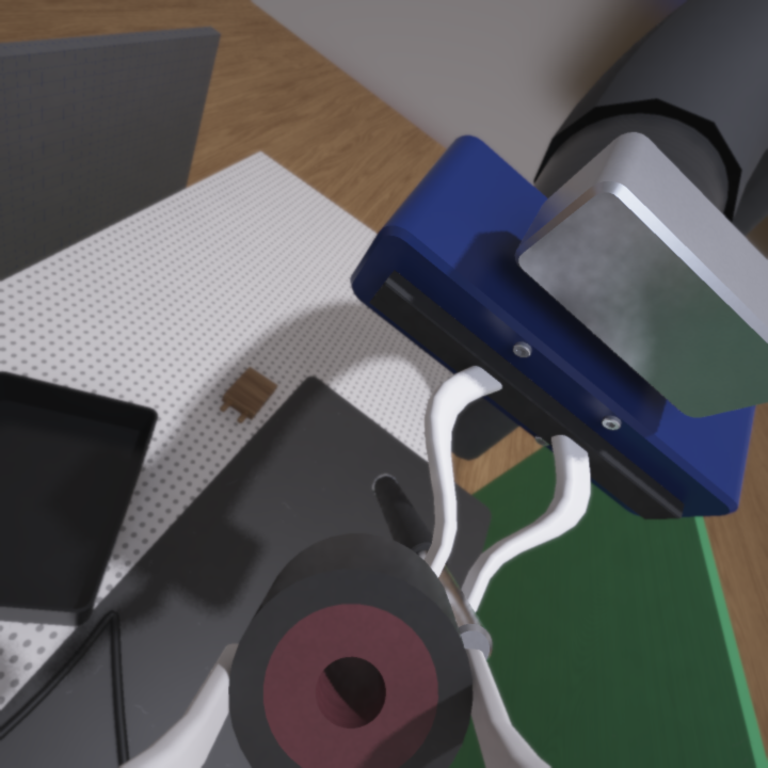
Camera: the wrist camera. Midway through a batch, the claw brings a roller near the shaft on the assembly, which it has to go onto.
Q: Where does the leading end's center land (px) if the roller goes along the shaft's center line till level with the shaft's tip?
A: [355, 613]
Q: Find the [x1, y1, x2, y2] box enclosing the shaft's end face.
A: [452, 630, 489, 669]
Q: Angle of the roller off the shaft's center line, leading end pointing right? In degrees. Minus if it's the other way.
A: 5
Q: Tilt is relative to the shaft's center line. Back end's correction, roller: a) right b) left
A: a
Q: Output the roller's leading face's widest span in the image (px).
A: 194 px
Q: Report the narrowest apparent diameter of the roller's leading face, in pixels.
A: 190 px
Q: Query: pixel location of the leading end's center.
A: [357, 628]
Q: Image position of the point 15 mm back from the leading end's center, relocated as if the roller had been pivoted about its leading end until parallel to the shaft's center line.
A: [362, 681]
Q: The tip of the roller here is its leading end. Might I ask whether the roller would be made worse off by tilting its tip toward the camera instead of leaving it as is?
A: No
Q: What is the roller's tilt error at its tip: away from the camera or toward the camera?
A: The tip is off by 3° away from the camera.
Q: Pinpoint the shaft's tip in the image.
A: [471, 650]
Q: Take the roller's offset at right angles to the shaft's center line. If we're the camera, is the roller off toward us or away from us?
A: toward us
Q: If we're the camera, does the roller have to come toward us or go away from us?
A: away from us
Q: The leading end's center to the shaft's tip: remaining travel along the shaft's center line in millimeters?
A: 5.7 mm
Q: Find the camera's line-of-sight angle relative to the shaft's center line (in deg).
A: 33°
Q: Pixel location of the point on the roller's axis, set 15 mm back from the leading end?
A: [352, 680]
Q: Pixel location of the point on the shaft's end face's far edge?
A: [476, 667]
